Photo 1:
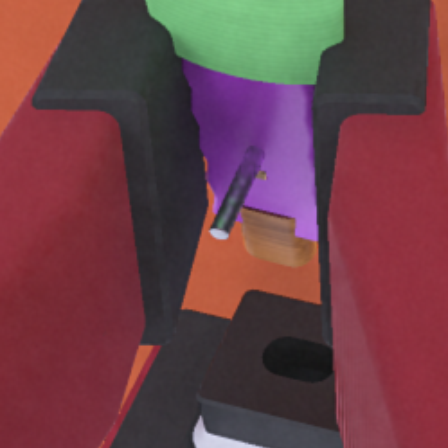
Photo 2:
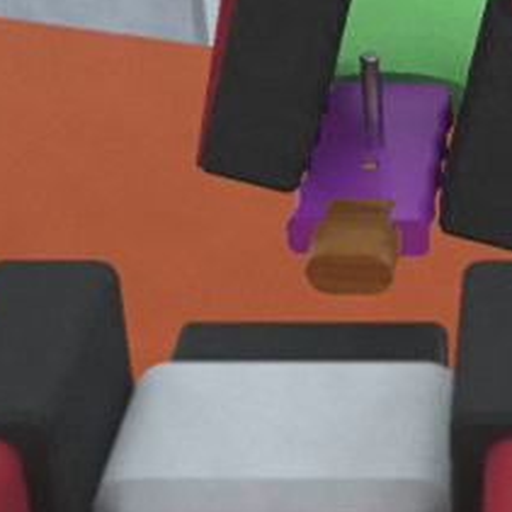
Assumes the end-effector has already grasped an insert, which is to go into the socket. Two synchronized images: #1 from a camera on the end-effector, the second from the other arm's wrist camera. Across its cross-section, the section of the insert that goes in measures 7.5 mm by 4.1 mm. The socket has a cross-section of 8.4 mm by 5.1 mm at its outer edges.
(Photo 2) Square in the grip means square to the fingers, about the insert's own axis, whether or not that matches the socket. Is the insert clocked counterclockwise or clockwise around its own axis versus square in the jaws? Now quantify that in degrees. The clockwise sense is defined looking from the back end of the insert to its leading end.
Clockwise, 15°
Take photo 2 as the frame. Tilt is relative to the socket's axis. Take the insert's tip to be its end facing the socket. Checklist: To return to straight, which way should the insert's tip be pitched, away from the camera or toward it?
The tip should be pitched 6° toward the camera.
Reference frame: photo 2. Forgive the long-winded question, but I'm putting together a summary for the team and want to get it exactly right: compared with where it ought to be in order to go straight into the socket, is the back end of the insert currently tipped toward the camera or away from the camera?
Toward
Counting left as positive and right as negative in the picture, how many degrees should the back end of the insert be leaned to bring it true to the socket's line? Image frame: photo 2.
2°
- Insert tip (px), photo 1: [280, 246]
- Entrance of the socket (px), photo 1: [299, 359]
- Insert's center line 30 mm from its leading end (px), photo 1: [250, 55]
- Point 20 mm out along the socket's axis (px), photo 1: [281, 249]
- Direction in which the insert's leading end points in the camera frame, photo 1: [-0.03, 0.63, 0.78]
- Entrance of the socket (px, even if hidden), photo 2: [320, 412]
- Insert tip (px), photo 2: [348, 274]
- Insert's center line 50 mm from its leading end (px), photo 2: [414, 12]
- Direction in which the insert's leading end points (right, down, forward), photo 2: [-0.05, 0.60, -0.80]
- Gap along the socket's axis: 20.9 mm
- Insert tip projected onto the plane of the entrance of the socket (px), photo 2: [322, 409]
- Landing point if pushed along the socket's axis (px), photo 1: [299, 361]
